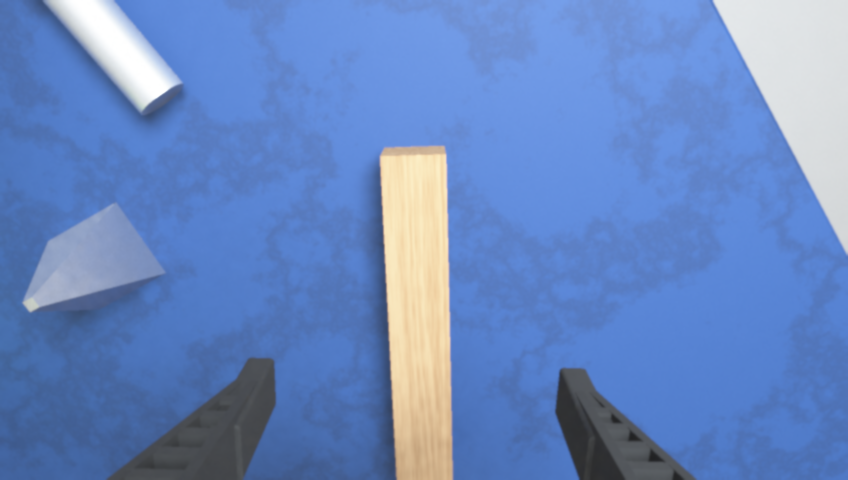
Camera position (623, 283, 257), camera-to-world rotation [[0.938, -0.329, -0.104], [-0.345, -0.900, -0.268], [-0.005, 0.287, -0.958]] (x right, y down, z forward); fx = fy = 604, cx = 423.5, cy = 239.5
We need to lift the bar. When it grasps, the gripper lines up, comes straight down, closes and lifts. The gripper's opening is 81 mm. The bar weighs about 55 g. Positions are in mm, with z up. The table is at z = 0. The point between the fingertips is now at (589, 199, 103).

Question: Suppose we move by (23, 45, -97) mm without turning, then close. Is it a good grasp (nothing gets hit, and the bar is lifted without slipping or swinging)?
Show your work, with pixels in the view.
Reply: Open fingertips: (338, 156) and (531, 163)
Their height above the table: 6 mm
Way in: clear.
The fingers overlap it by 18 mm from their tips.
Width at the pads: 25 mm
Once gripped, the pads press on it head-on.
Weight: about 55 g
Center of mass: (419, 320), 71 mm horizontally from the middle of where it's gripped
The pads can hold that.
Answer: Yes

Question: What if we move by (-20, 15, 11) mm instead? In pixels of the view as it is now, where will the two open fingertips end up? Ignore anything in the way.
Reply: (176, 378) and (478, 387)

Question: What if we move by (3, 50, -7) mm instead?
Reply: (217, 215) and (510, 225)

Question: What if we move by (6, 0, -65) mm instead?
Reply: (329, 292) and (537, 298)

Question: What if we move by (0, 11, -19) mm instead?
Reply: (274, 320) and (534, 329)
